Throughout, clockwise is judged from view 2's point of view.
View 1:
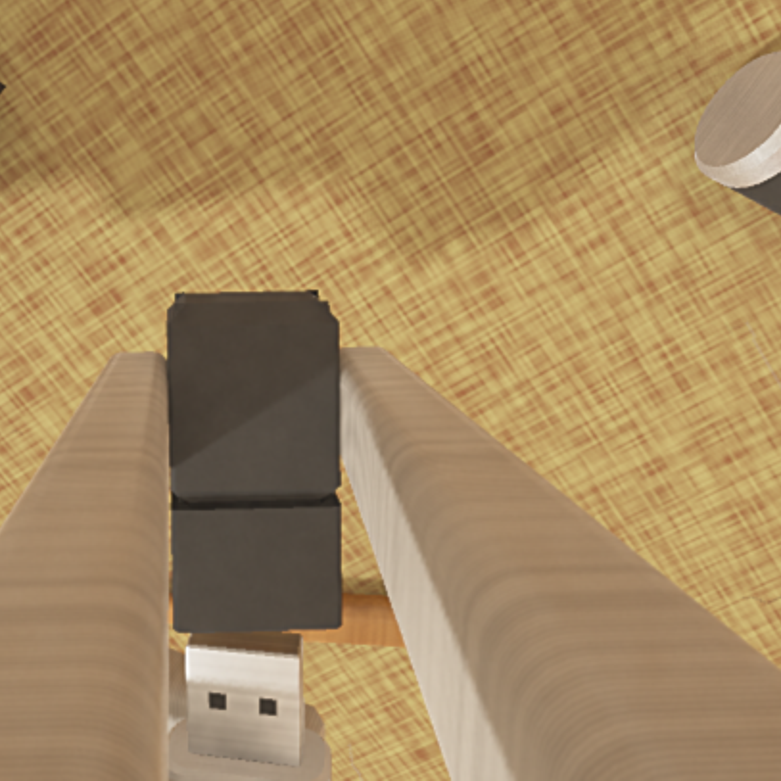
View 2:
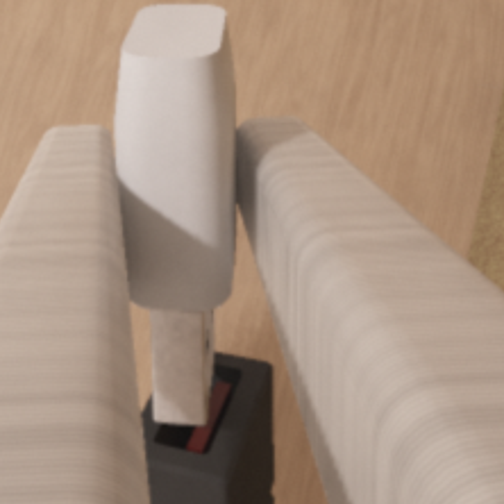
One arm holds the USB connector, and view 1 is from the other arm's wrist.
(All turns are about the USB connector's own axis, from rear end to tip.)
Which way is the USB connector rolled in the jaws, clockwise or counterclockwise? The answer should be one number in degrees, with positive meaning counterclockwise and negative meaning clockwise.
-11
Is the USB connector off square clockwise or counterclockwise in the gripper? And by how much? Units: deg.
Clockwise, 11°
